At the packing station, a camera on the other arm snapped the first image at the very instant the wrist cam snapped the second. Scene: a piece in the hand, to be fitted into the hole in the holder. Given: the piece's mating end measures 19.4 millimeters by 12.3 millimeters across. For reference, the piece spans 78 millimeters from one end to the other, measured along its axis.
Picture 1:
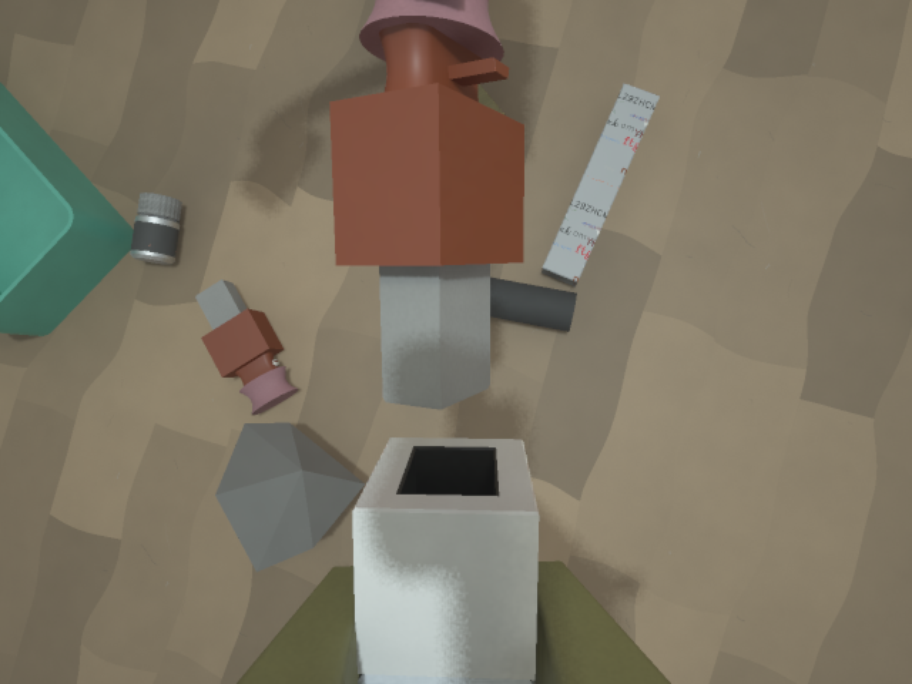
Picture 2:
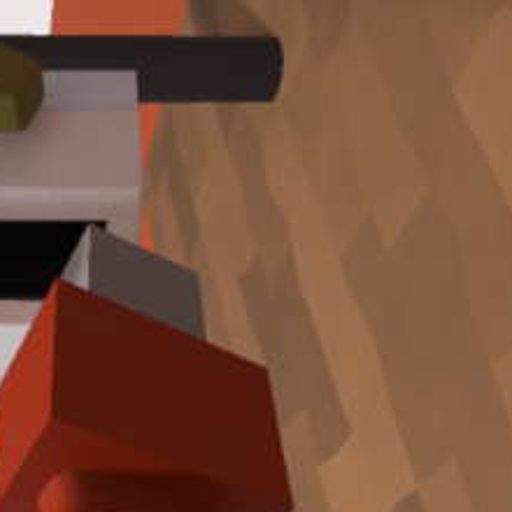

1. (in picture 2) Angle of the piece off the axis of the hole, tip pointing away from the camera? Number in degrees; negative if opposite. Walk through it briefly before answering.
Tip at (126, 277)
30 mm back along its center line: (130, 402)
If it were straight, that would be at (130, 404)
The difference has a component of 1.7 px toward the camera
At about 5.46 px/mm, that's 1.7 / 5.46 = 0.3 mm
Its rear end leans asin(0.3 / 30) = 1° that way, so its tip points away from the camera
So: 1
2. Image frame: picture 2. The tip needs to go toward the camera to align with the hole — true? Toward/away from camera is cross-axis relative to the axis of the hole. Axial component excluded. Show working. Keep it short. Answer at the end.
Picture 2: tip at (126, 277), hole at (40, 261)
Picture 1: tip at (439, 395), hole at (451, 468)
Let g be the gap along the axis, d the offset away from picture 2's camera, and s the offset to the right in picture 2
s ≈ 14.3 mm
In picture 2 it looks 1.1 mm out along the axis: 0.55 g + 0.83 d - 0.07 s = 1.1
In picture 1 it looks 13.6 mm out along the axis: 0.94 g - 0.03 d + 0.35 s = 13.6
Solving: g = 9.0 mm, d = -3.5 mm
So: No
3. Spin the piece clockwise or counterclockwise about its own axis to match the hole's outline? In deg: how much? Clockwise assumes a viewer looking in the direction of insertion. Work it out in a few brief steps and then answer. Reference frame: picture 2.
Across its tip, its midline runs from (74, 254) to (175, 299)
Matched to the hole, that would run from (68, 277) to (183, 277)
So it's rolled about 26° clockwise
So: 26° counterclockwise
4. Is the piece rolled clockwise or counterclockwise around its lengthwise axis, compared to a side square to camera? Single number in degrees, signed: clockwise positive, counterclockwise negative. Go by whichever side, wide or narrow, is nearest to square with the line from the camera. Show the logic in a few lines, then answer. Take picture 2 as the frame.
Across its tip, its midline runs from (74, 254) to (175, 299)
Square to the camera, that would run from (69, 281) to (184, 274)
So it's rolled about 30° clockwise
So: 30
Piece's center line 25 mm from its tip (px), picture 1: (437, 263)
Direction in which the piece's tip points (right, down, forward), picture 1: [0.01, 0.99, 0.14]
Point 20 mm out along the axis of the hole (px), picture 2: (34, 336)
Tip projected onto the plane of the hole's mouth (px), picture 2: (125, 245)
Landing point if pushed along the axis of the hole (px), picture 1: (439, 441)
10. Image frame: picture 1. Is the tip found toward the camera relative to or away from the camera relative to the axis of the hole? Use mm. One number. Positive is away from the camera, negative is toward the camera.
14.5
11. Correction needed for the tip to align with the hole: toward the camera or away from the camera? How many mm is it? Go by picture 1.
14.5 mm toward
